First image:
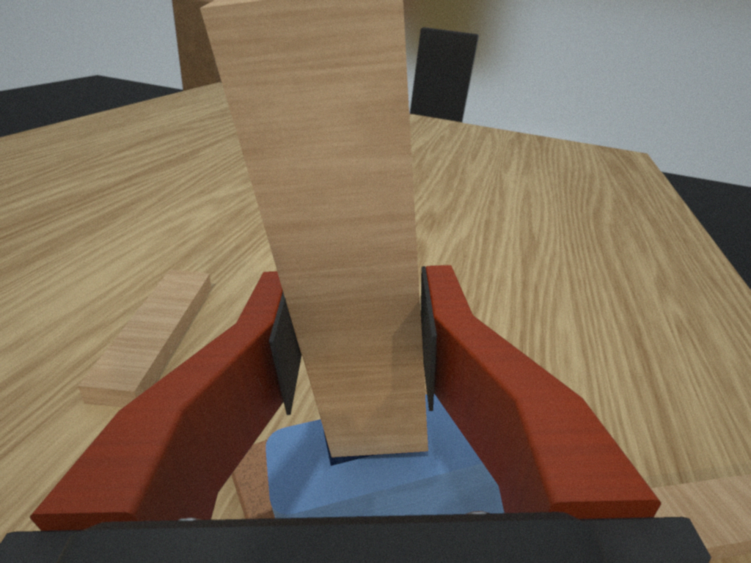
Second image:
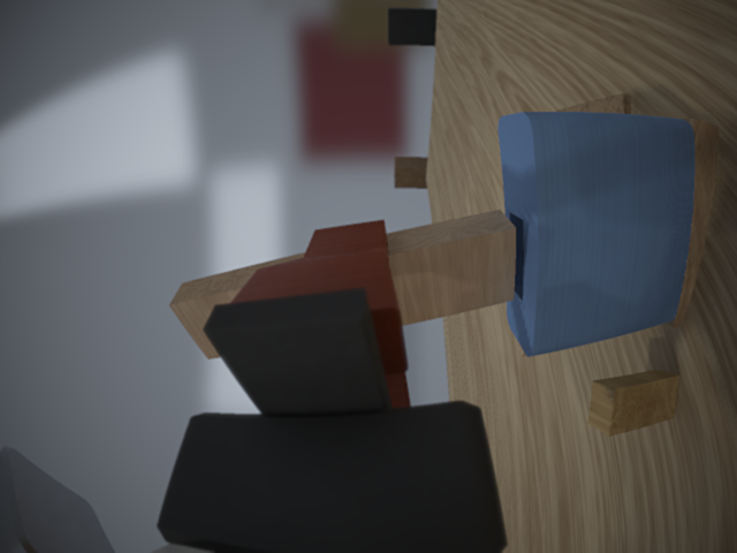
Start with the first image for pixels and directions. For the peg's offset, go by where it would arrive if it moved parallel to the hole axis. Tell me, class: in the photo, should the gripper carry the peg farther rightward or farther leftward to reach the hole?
It should carry it farther leftward.
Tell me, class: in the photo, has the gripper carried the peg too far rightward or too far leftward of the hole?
It has carried it too far rightward.
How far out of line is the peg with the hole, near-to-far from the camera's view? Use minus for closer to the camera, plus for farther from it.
-3.1 mm
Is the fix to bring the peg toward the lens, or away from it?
Away from the lens, 3.1 mm.
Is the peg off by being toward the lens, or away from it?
Toward the lens, 3.1 mm.
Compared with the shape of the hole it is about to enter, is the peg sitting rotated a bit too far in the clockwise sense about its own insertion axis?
Yes
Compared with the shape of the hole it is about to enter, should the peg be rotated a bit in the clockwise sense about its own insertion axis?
No
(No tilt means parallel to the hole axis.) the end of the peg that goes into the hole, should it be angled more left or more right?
left
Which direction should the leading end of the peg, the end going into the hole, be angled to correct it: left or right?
left
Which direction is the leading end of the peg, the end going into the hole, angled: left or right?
right
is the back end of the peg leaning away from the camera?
no
